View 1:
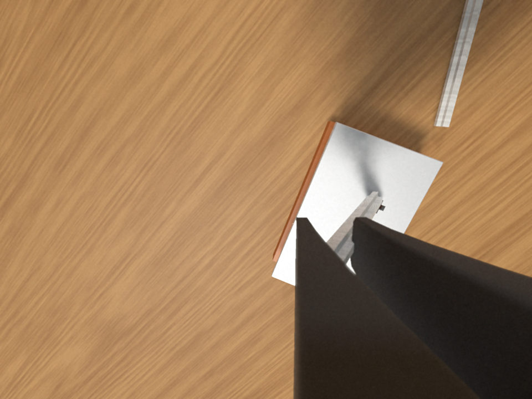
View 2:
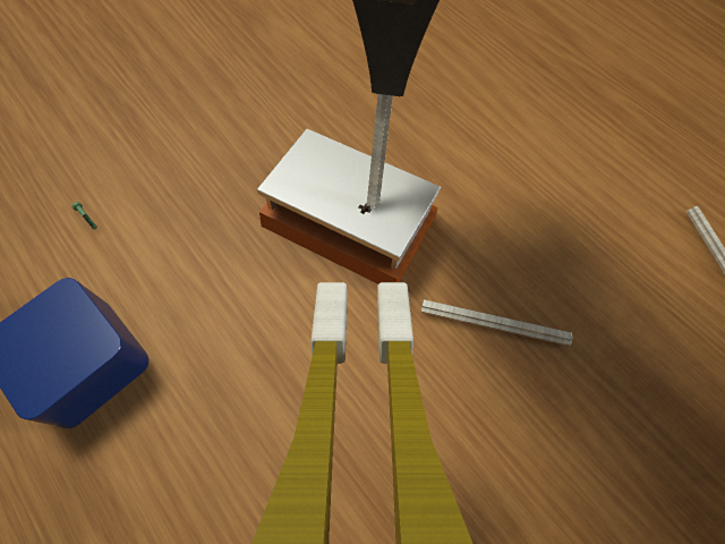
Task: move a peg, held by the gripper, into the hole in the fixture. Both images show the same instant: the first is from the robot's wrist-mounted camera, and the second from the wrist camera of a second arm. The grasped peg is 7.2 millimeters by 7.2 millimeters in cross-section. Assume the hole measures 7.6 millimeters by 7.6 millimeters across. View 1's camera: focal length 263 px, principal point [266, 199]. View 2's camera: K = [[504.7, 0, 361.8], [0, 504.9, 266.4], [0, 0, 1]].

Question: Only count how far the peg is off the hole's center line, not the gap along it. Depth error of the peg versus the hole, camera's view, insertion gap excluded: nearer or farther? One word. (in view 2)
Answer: farther

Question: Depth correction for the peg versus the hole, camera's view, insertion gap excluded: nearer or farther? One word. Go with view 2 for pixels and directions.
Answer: nearer

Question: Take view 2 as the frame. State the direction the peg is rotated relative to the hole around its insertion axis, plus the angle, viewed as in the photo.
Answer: counterclockwise, 20.2°

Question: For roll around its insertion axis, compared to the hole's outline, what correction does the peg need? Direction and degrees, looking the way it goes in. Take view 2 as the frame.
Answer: Clockwise 20.2°

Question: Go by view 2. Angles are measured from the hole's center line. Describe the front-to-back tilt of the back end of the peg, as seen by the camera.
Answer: Leaning away from the camera

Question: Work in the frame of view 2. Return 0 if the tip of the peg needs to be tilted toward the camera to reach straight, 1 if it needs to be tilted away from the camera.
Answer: 1

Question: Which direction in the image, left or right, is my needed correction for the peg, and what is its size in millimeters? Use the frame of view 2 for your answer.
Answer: Left, 4.4 mm

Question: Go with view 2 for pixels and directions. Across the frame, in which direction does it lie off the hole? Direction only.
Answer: right

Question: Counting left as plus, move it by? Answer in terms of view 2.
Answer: 4.4 mm

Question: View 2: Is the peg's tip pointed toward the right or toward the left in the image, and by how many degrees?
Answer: Toward the left, 1.9°

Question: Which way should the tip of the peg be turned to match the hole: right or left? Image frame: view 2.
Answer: Right

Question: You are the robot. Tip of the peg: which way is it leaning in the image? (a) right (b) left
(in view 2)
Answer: b
